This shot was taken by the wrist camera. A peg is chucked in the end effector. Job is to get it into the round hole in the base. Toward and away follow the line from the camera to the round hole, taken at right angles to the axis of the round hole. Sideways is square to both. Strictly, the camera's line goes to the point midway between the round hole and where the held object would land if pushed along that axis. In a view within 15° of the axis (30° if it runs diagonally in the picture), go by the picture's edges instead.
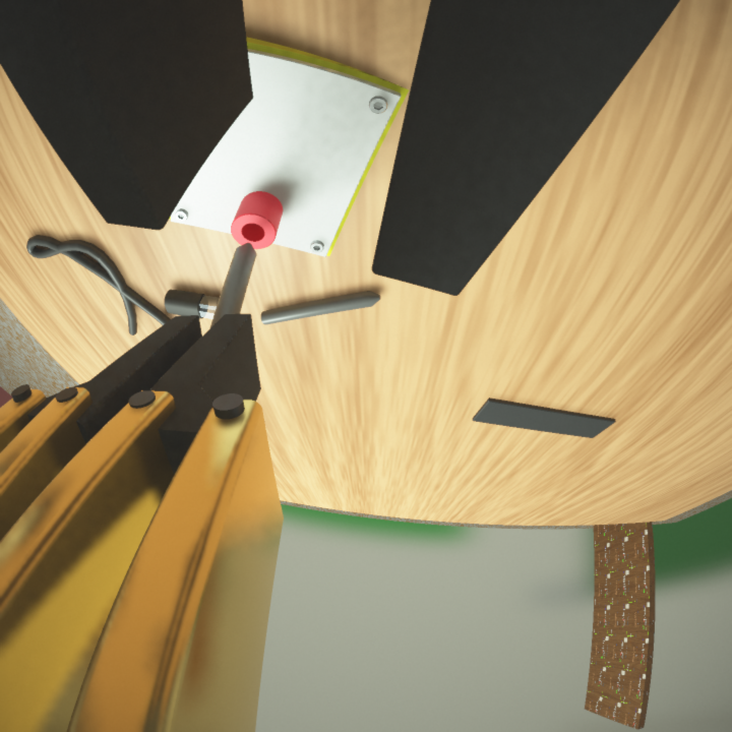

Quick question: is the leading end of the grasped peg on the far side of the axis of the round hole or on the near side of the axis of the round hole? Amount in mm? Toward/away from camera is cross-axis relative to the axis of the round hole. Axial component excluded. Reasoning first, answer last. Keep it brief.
Tip at (248, 244), round hole at (252, 232)
Gap along the axis ≈ 6.2 mm
Pushed straight in, it lands at (252, 233)
Its miss has a component of 1.3 px to the far side
Scale that way ≈ 2.02 px/mm
Offset = 1.3 / 2.02 = 0.6 mm
Final answer: 0.6 mm to the far side
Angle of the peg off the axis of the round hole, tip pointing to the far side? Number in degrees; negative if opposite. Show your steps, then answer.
Tip at (248, 244)
30 mm back along its center line: (228, 309)
If it were straight, that would be at (228, 309)
The difference has a component of 0.0 px to the far side
At about 1.94 px/mm, that's 0.0 / 1.94 = 0.0 mm
Its back end leans asin(0.0 / 30) = 0° that way
Final answer: 0
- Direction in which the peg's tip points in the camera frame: [0.02, -0.86, 0.51]
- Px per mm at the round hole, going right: 2.7
